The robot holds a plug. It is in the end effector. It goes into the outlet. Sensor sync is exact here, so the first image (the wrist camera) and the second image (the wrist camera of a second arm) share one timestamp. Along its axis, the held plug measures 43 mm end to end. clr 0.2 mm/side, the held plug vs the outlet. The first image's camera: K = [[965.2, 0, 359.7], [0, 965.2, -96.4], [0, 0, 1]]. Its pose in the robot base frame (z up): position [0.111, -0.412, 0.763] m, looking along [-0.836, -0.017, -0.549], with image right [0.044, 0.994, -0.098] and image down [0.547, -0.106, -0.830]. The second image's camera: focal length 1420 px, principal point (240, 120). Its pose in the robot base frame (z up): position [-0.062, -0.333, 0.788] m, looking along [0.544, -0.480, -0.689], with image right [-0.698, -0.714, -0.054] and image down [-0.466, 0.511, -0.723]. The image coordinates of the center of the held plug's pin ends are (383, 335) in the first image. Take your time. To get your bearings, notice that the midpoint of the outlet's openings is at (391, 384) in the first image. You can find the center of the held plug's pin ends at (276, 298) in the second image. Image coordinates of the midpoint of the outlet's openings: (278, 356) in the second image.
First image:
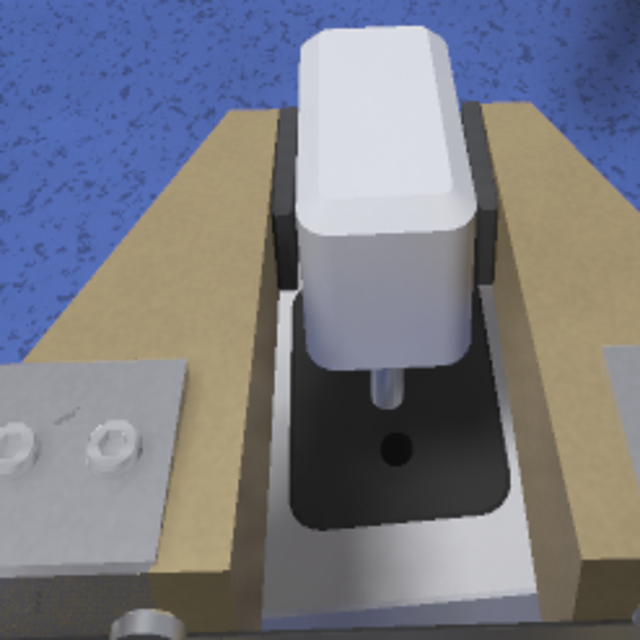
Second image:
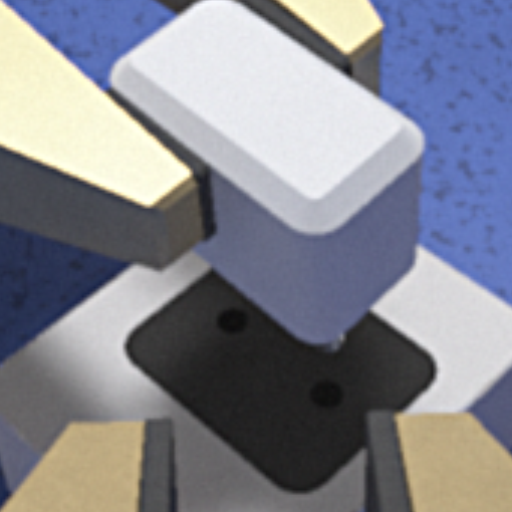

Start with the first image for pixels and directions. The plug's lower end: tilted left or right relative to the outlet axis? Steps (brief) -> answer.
Lower end at (383, 335)
30 mm back along its center line: (380, 180)
If it were straight, that would be at (362, 195)
The difference has a component of 19.6 px right
At about 7.86 px/mm, that's 19.6 / 7.86 = 2.5 mm
Its upper end leans asin(2.5 / 30) = 5° that way, so its lower end points left
Answer: left
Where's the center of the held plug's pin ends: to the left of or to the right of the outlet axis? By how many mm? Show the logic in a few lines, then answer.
Lower end at (383, 335), outlet at (391, 384)
Gap along the axis ≈ 12.9 mm
Pushed straight in, it lands at (390, 385)
Its miss has a component of 1.5 px left
Scale that way ≈ 6.65 px/mm
Offset = 1.5 / 6.65 = 0.2 mm
Answer: 0.2 mm left
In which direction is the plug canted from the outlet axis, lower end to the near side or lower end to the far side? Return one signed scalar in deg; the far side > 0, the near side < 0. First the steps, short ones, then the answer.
Lower end at (383, 335)
30 mm back along its center line: (380, 180)
If it were straight, that would be at (362, 195)
The difference has a component of 13.0 px to the far side
At about 6.24 px/mm, that's 13.0 / 6.24 = 2.1 mm
Its upper end leans asin(2.1 / 30) = 4° that way, so its lower end points to the near side
Answer: -4
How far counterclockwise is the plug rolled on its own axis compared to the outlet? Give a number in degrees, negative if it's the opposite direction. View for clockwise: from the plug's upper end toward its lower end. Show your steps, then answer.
Across its lower end, its midline runs from (368, 335) to (397, 334)
Matched to the outlet, that would run from (368, 335) to (397, 334)
So it's rolled about 0°
Answer: 0
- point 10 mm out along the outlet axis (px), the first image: (386, 346)
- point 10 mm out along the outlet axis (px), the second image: (275, 312)
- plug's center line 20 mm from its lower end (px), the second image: (270, 212)
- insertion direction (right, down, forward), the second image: [0.05, 0.72, 0.69]
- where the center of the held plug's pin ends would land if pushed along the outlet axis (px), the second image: (279, 355)
